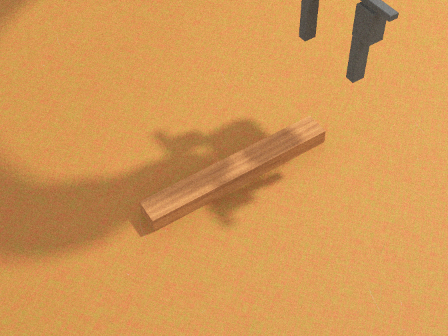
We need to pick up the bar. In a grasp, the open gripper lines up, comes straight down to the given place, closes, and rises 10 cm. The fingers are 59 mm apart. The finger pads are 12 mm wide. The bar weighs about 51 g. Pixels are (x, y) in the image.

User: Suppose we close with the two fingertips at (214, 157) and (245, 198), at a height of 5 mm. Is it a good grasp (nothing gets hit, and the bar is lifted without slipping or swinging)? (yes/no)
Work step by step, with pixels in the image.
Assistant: Way in: clear.
The fingers overlap it by 12 mm from their tips.
Width at the pads: 25 mm
Once gripped, the pads press on it head-on.
Weight: about 51 g
Center of mass: (236, 170), 9 mm horizontally from the middle of where it's gripped
The pads can hold that.
Answer: yes
